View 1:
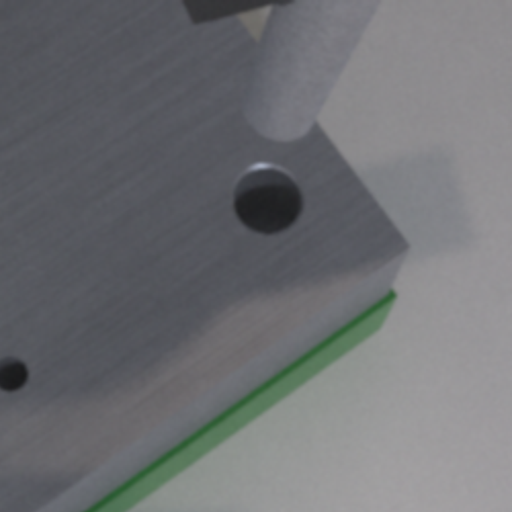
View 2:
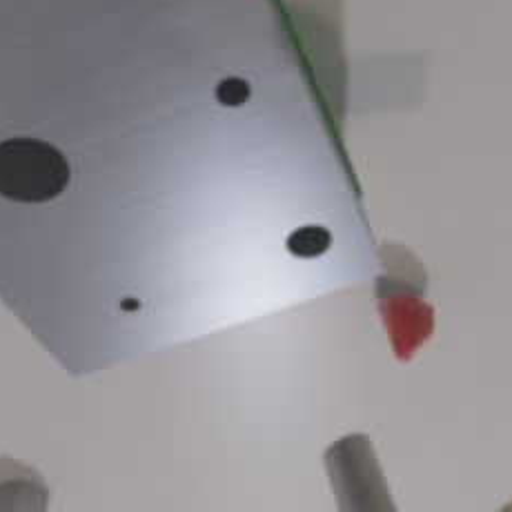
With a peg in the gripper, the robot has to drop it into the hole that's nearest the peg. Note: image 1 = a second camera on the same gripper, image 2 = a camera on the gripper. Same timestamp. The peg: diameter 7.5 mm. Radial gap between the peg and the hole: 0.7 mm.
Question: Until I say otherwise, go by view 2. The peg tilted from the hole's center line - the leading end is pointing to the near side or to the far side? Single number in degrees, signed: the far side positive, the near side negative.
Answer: -5

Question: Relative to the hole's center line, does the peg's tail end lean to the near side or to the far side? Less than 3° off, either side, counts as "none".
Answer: far side

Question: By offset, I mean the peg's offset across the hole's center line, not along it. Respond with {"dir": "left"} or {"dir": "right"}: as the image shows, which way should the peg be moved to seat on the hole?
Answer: {"dir": "right"}

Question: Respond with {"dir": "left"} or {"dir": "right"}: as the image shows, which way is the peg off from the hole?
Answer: {"dir": "left"}

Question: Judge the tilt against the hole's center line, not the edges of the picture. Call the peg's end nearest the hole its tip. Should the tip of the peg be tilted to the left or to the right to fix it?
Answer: The tip should be tilted to the right.

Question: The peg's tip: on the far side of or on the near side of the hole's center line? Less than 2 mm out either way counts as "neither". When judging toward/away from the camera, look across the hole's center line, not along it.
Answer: far side

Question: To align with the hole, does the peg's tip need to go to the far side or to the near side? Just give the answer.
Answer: near side

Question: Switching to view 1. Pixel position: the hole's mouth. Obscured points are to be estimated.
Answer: (267, 199)

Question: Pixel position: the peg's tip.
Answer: (278, 103)

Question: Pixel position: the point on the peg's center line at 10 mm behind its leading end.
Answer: (304, 46)

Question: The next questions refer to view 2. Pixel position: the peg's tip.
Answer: (345, 447)

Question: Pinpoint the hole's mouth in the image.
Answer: (309, 242)

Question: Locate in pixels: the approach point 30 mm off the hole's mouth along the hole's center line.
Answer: (347, 418)

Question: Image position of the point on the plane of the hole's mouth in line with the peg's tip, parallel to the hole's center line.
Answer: (306, 255)

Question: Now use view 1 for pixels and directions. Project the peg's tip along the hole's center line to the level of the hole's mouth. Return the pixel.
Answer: (271, 228)
